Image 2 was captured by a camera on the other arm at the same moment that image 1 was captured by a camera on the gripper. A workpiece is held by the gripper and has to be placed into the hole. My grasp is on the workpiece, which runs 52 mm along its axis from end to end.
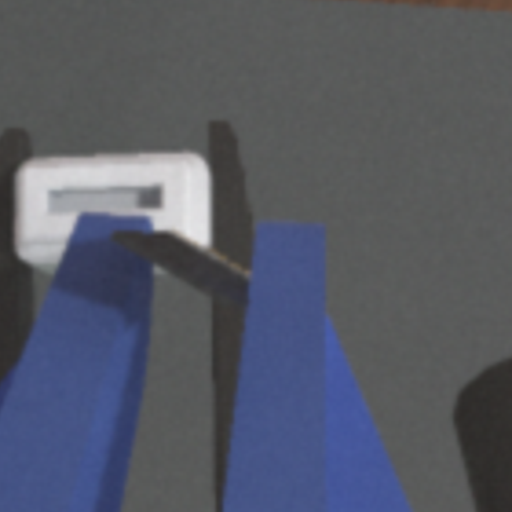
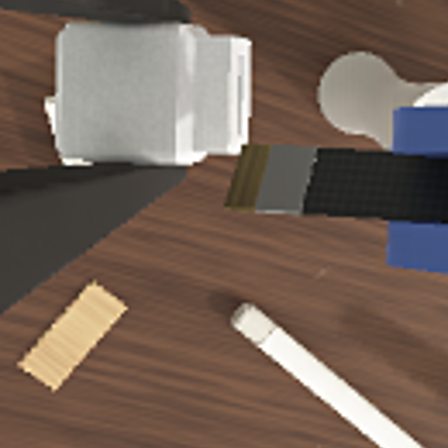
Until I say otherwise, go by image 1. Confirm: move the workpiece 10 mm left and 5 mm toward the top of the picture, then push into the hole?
No. Swing the workpiece's tail end 6° toward the top of the picture, pivoting on its tip. Twist it 32° counterclockwise, as seen from its tail end. Then make that move, and guide it straight in.
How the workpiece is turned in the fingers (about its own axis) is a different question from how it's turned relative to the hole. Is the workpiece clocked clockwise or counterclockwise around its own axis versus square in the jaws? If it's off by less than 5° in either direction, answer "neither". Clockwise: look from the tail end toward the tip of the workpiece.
clockwise
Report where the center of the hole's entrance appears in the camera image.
(103, 198)
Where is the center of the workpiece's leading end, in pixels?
(215, 258)
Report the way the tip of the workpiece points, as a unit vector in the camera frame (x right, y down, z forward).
[-0.06, 0.15, 0.99]
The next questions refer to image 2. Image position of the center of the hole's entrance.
(241, 95)
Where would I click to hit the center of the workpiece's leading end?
(234, 176)
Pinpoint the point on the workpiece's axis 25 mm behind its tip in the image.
(430, 187)
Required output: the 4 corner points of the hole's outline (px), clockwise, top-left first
(239, 55), (245, 55), (243, 134), (238, 135)
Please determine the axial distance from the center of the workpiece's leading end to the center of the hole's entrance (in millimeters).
1 mm
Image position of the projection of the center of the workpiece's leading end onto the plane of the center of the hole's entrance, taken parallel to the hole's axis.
(223, 175)
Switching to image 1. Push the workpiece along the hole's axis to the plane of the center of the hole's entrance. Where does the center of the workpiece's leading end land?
(216, 259)
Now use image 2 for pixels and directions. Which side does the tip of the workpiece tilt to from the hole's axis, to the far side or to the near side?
far side
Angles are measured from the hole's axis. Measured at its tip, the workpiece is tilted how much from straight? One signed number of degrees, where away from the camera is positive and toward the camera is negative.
+6°
